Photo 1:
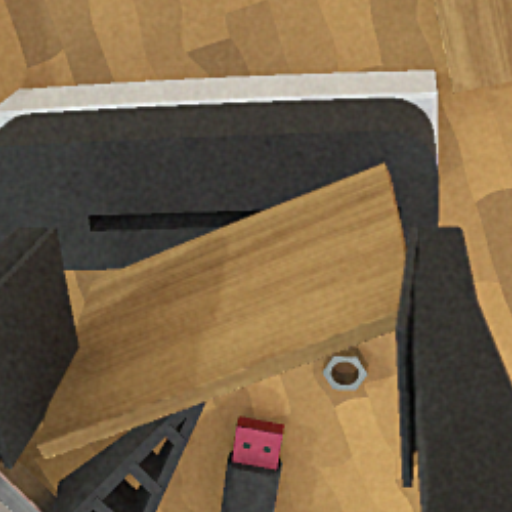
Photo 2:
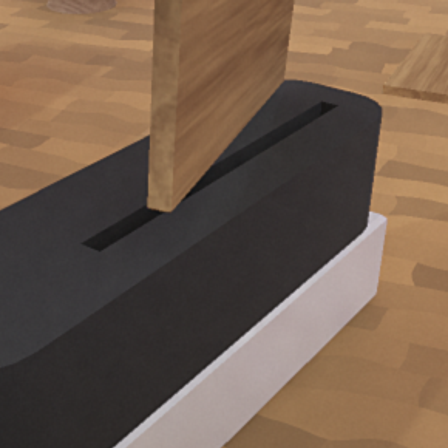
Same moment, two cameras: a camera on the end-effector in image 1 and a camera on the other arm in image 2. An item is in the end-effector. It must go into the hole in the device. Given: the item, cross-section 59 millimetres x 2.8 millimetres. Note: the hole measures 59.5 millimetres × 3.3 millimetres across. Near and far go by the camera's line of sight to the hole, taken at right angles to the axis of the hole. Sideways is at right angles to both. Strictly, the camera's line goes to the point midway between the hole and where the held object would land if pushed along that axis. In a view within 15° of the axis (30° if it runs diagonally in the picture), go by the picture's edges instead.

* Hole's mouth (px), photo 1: (240, 218)
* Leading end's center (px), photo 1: (236, 229)
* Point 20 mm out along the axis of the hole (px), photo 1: (221, 267)
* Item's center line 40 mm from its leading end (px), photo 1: (221, 351)
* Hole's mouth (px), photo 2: (229, 163)
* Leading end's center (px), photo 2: (229, 132)
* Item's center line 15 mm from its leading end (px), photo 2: (240, 20)
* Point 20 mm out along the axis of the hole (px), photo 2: (230, 19)
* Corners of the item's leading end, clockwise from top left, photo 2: (268, 78), (283, 81), (170, 213), (147, 208)
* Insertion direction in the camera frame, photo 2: [-0.01, 0.77, 0.63]
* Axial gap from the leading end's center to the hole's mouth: 5 mm
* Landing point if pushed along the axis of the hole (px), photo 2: (229, 163)
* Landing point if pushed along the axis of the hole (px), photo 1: (240, 218)
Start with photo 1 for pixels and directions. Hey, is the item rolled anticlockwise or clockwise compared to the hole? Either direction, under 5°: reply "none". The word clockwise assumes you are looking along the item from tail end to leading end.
Anticlockwise
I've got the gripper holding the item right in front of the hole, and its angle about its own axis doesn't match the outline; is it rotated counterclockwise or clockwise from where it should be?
It's rotated 19° counterclockwise from where it should be.
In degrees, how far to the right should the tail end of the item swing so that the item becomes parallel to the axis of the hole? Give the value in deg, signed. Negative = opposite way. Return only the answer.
-6
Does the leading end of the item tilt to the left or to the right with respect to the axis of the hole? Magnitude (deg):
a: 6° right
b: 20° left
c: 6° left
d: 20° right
c
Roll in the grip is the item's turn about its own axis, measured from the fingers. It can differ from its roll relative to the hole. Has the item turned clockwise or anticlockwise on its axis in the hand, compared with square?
Anticlockwise
